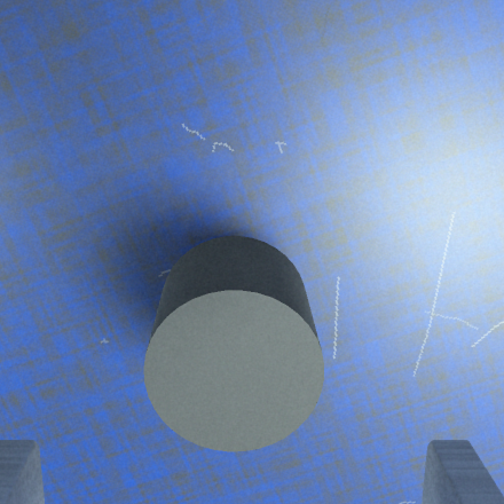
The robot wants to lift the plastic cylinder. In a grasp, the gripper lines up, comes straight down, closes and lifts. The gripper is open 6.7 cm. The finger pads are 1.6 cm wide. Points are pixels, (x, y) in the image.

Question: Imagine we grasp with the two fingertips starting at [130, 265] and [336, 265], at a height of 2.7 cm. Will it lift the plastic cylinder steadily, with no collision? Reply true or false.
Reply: false
